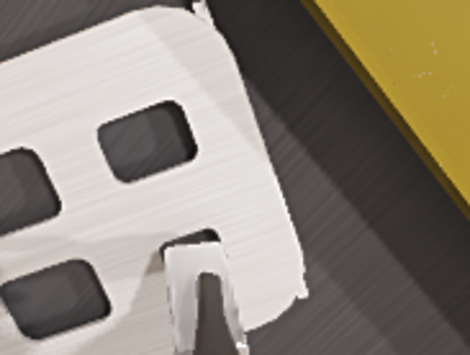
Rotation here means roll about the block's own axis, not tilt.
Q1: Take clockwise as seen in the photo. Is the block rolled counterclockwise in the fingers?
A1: Yes
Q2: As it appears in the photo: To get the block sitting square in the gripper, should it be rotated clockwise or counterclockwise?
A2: Clockwise
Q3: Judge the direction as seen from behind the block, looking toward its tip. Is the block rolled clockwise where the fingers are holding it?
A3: No
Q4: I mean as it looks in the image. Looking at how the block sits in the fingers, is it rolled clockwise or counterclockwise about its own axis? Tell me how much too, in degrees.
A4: Counterclockwise, 16 deg
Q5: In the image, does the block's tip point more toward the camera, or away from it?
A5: Away
